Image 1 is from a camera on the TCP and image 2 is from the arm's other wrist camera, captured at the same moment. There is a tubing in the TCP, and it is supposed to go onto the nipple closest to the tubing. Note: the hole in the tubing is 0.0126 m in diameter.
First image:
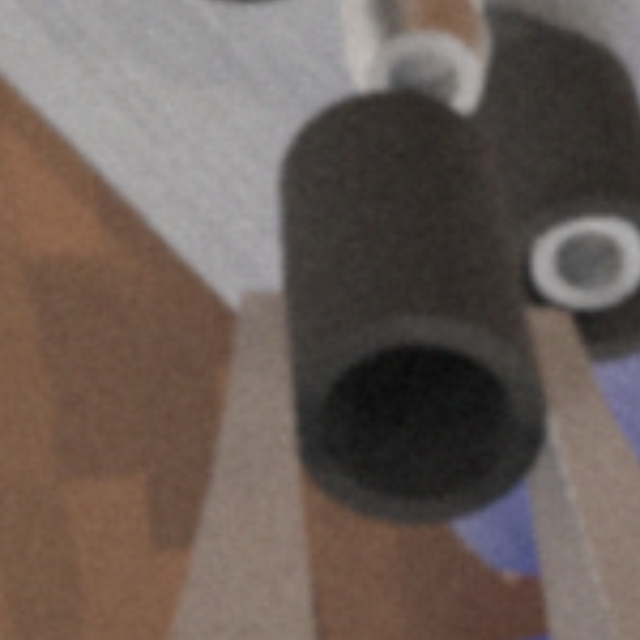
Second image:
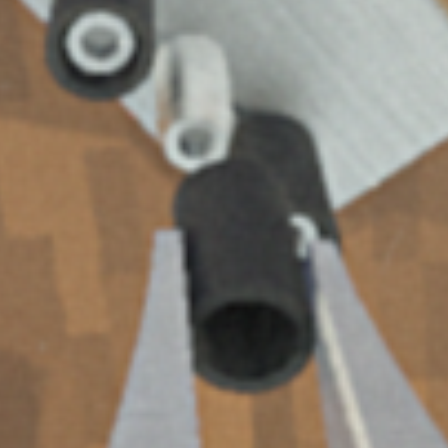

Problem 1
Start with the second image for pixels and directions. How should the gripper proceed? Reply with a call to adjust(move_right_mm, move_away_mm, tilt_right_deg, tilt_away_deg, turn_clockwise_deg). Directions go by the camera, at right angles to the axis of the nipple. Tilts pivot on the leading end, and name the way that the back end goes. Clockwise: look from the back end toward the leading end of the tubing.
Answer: adjust(-4.0, -1.0, 0, 0, 0)

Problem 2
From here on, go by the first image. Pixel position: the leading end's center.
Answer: [388, 182]

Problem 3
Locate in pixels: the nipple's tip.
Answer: [423, 82]

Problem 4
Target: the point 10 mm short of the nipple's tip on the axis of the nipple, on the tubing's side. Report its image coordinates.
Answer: [434, 145]

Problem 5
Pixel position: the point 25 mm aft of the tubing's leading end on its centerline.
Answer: [412, 381]

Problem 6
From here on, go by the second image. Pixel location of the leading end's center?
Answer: [230, 206]

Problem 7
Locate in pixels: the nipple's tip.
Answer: [196, 143]

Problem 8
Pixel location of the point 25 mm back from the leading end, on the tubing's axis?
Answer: [244, 317]

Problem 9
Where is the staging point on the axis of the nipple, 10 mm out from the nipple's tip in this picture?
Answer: [199, 178]

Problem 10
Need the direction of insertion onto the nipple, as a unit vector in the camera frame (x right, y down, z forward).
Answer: [0.07, -0.41, 0.91]

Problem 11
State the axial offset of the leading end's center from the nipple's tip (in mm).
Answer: 16.6 mm

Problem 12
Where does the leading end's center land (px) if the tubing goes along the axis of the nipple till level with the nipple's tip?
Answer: [222, 146]

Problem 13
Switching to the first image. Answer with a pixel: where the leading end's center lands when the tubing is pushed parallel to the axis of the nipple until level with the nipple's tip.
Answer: [373, 75]
